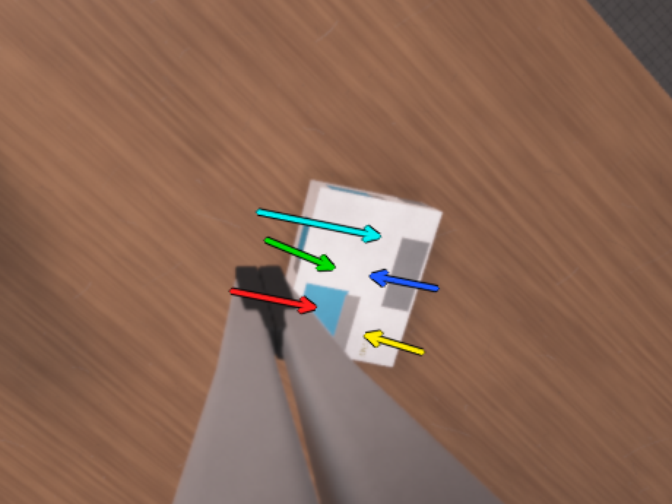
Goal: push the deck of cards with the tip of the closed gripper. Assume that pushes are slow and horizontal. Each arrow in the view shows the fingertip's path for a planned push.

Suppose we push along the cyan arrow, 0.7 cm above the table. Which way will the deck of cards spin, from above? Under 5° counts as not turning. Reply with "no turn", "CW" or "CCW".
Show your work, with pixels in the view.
The push goes from (259, 212) to (377, 236).
In the view, it goes mostly right.
The center of mass is at (351, 272).
The push's line passes above the center of mass.
Pushing right, above the center of mass, turns it clockwise.
Answer: CW
